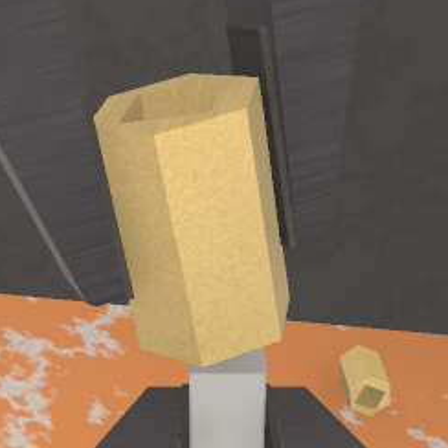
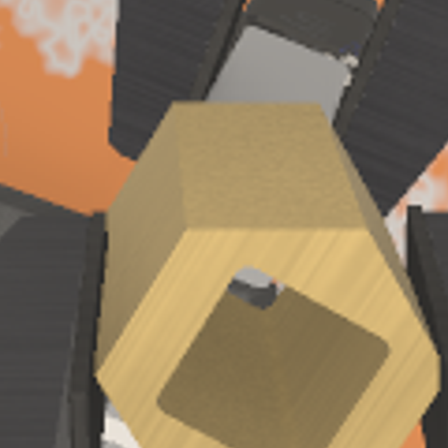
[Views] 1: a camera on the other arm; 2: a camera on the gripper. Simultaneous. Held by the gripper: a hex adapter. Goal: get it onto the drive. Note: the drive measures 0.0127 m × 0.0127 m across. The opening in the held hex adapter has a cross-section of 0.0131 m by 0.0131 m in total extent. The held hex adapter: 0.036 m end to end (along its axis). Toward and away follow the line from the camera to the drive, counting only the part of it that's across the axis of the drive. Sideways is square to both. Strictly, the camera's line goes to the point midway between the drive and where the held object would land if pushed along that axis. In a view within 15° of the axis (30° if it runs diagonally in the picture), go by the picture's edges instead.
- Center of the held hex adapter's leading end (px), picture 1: (216, 324)
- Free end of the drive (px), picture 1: (227, 356)
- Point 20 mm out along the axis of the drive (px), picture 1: (228, 241)
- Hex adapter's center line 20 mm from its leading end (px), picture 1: (194, 210)
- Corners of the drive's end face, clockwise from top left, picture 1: (189, 340), (262, 340), (267, 373), (188, 373)
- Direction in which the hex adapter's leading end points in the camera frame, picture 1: [0.18, 0.80, 0.57]
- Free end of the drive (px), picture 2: (228, 209)
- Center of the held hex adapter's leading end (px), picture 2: (243, 221)
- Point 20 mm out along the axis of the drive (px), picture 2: (193, 287)
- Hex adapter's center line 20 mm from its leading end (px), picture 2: (258, 298)
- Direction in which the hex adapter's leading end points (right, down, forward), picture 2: [-0.05, -0.33, 0.94]
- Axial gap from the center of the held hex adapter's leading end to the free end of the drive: 6.7 mm
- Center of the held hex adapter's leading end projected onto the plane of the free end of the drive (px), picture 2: (253, 197)
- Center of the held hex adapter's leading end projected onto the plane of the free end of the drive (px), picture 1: (216, 361)
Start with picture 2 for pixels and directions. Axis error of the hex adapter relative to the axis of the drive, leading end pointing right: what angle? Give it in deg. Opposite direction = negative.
-10
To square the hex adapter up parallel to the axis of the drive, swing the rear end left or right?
Left
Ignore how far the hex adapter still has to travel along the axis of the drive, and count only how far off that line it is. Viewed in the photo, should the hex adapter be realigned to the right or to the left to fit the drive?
Left
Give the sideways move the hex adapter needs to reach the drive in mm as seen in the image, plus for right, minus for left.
-1.7 mm
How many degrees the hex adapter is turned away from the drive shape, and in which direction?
10° clockwise
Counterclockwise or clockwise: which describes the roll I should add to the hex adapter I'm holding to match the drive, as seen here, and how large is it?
Counterclockwise, 10°.
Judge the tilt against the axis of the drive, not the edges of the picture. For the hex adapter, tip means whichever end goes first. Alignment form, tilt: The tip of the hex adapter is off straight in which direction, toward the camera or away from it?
The tip is off straight by 6° away from the camera.
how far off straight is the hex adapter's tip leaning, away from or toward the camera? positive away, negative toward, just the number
+6°
